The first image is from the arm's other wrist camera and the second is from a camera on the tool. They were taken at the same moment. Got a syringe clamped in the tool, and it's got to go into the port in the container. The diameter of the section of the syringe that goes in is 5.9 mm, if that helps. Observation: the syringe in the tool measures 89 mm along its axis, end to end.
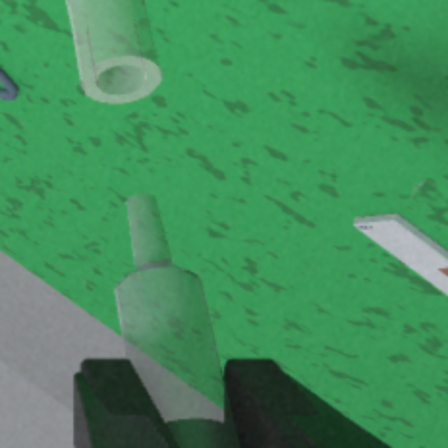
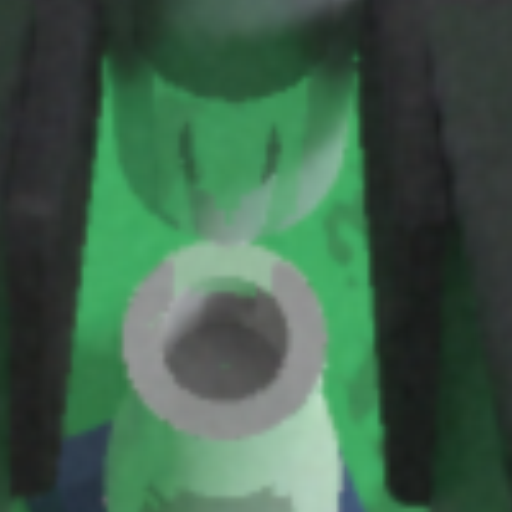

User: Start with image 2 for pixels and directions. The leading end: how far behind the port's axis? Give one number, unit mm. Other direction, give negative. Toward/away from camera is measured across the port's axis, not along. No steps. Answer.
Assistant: 2.0
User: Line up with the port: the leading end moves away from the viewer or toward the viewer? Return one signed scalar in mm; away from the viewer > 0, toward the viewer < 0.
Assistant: -2.0
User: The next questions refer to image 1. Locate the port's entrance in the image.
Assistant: (121, 80)
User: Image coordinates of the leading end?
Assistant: (141, 201)
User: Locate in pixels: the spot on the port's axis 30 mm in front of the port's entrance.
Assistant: (152, 237)
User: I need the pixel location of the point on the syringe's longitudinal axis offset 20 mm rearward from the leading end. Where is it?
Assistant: (165, 321)
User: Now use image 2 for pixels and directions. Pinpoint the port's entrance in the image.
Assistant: (224, 338)
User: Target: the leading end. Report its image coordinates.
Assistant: (228, 210)
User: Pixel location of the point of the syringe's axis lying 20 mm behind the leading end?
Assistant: (230, 98)
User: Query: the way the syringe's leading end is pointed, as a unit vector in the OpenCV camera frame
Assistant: [-0.01, 0.40, 0.91]
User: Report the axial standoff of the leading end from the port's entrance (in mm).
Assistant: 22.4 mm
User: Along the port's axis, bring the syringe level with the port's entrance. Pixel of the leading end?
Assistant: (226, 310)
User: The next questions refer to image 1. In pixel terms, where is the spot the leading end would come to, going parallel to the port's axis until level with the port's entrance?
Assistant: (118, 87)
